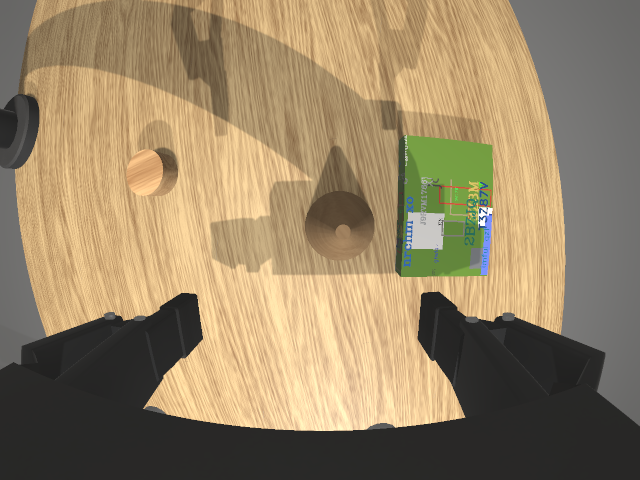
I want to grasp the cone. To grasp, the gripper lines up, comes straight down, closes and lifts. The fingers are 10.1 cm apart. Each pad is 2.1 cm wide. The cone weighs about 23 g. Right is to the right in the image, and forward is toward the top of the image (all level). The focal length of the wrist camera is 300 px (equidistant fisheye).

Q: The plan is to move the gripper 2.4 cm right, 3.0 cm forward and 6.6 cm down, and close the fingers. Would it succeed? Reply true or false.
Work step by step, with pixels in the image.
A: Open fingertips: [272, 238] and [426, 236]
Their height above the table: 3.0 cm
Way in: clear.
The fingers overlap it by 1.6 cm from their tips.
Width at the pads: 2.2 cm
Once gripped, the pads press on it about 25° from head-on.
Weight: about 23 g
Center of mass: [340, 227], 0.2 cm horizontally from the middle of where it's gripped
The pads can hold that.
Answer: true

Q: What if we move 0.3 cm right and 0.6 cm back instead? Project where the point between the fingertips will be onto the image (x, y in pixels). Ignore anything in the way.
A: [314, 332]

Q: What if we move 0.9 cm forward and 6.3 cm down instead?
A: [313, 270]

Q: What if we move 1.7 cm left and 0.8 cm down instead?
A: [272, 313]

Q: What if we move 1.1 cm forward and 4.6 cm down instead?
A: [312, 272]

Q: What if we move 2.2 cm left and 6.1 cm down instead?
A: [278, 283]

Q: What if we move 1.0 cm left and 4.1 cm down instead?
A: [294, 293]

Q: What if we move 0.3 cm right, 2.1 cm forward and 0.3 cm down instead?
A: [312, 272]

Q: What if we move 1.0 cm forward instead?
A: [306, 299]
